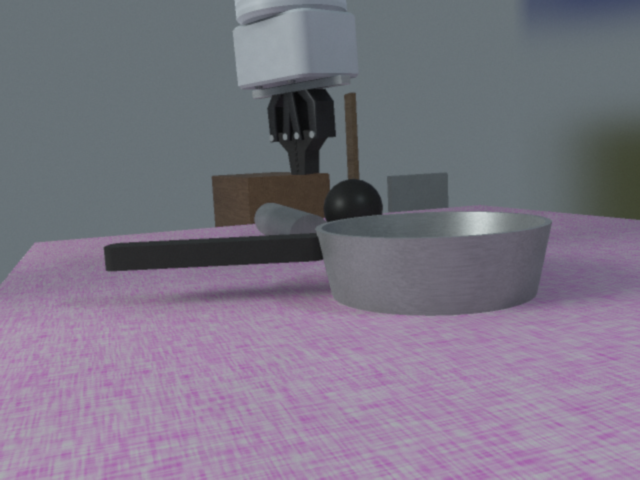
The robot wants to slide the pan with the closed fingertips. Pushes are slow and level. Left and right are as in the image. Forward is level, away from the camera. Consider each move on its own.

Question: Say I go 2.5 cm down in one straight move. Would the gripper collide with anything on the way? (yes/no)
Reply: no

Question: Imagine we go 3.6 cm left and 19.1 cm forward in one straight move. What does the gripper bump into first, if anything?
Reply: Nothing

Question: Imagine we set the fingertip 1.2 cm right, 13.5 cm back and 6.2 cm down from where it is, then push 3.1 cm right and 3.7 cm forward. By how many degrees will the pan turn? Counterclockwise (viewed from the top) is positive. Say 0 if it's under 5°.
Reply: 0

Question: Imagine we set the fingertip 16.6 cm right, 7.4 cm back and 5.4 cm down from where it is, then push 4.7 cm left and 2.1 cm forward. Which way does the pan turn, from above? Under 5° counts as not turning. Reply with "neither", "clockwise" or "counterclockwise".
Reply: counterclockwise

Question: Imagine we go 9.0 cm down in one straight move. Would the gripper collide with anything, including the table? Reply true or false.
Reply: true

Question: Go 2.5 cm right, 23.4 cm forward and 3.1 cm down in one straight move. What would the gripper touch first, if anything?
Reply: The ball

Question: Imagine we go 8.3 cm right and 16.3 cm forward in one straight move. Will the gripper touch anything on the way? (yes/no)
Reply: no

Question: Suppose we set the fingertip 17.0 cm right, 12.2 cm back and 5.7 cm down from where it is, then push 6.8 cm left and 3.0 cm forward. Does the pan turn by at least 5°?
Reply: No

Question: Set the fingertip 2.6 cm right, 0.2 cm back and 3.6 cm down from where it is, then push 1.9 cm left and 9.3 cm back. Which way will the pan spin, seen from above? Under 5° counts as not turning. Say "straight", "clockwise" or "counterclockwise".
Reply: counterclockwise

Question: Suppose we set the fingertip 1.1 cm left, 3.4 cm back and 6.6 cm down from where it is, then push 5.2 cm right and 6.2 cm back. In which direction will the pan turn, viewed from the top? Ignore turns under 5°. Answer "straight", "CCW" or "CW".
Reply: CCW
